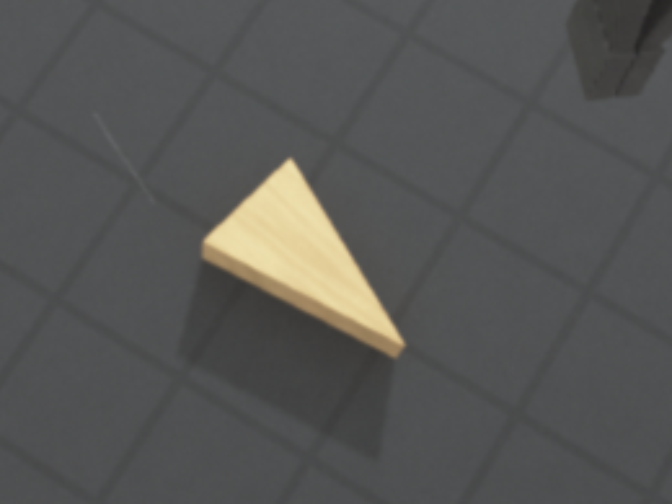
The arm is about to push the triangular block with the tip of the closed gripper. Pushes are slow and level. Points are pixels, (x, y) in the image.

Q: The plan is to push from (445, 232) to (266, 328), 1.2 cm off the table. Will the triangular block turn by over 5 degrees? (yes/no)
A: yes
